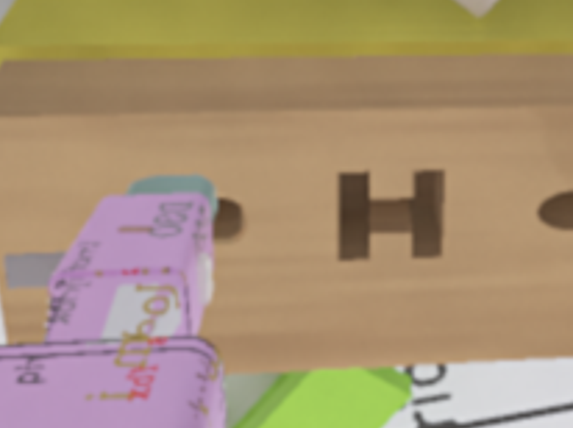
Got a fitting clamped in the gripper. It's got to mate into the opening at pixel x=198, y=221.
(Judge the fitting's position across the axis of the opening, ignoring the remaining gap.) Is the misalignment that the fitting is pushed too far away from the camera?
No

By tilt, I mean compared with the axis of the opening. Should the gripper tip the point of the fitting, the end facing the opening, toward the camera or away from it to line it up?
Toward the camera

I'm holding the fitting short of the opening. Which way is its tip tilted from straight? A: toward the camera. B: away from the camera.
B

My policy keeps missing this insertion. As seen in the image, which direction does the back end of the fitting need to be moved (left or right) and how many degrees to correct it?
Right, 4 degrees

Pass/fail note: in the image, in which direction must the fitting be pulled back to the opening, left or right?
Right

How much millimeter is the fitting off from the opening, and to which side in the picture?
3.8 mm to the left
